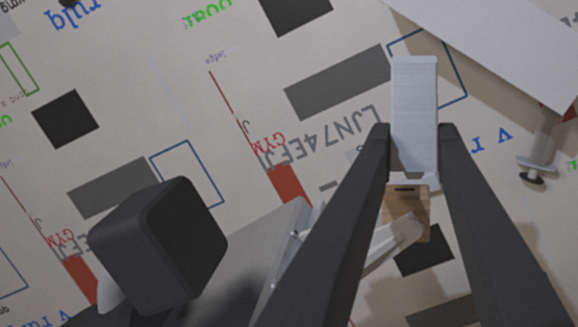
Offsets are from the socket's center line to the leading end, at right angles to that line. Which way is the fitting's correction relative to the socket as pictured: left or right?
Left
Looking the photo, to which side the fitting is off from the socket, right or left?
Right
